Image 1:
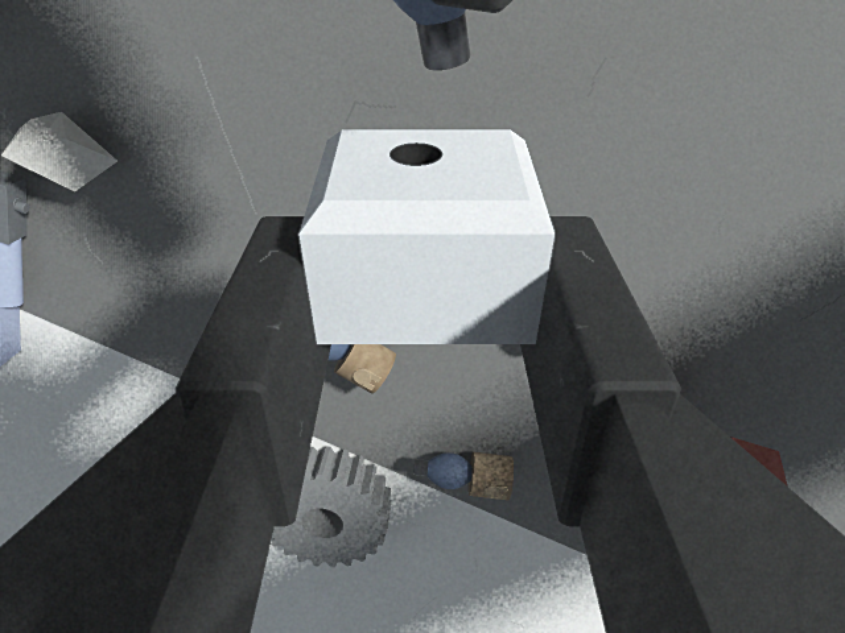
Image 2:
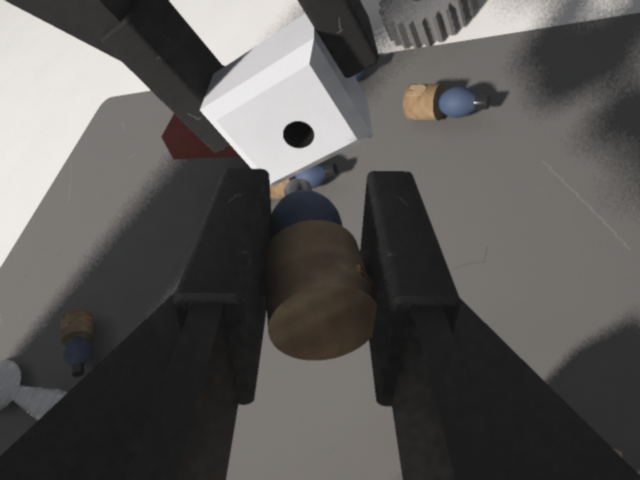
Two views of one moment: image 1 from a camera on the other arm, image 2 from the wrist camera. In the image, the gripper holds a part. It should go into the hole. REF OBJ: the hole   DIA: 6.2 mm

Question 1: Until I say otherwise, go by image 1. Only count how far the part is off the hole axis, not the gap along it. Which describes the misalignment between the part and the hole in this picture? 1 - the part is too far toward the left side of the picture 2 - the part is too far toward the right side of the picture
2
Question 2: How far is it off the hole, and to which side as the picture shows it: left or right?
3.5 mm to the right
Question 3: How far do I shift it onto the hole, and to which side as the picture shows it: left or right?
3.5 mm to the left
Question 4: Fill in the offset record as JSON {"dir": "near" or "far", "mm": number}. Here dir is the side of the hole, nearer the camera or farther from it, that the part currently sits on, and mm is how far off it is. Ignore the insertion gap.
{"dir": "far", "mm": 5.8}
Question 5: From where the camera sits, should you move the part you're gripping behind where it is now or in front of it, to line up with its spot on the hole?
In front
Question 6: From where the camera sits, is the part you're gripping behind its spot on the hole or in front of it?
Behind
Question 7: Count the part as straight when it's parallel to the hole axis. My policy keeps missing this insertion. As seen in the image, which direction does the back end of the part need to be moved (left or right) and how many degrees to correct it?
Right, 11 degrees
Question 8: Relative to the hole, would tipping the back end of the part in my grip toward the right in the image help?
Yes
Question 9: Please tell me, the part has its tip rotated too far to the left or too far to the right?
Too far to the right.
